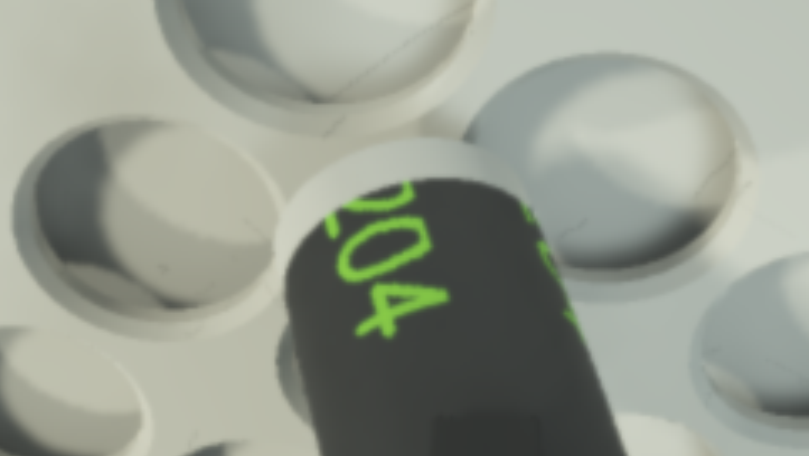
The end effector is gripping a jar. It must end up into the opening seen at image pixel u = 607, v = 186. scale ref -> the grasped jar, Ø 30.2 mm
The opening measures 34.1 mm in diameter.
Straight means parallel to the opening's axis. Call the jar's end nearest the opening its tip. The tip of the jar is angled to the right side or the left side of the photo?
It is angled to the left side.
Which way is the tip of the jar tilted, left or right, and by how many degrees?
Left, 14 degrees
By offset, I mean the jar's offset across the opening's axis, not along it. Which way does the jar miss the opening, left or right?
left
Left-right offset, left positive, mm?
25.2 mm
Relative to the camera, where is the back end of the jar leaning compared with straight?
Away from the camera
